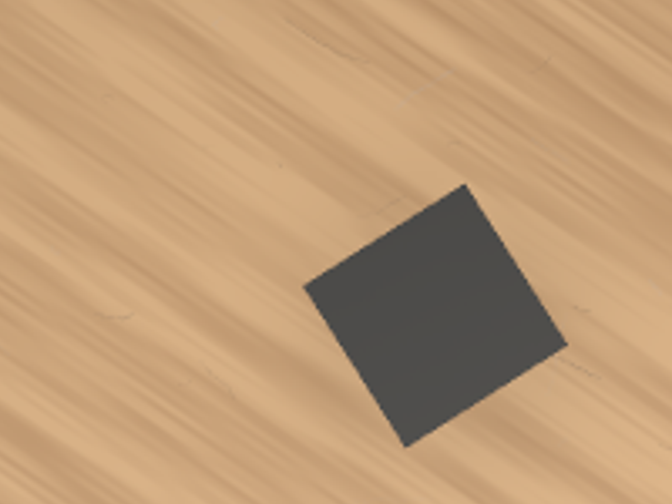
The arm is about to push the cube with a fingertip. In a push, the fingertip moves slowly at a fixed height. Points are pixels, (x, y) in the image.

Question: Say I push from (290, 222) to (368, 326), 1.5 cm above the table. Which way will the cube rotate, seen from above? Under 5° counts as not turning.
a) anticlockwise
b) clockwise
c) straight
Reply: a

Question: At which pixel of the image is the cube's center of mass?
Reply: (439, 320)

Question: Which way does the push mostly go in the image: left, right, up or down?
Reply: down
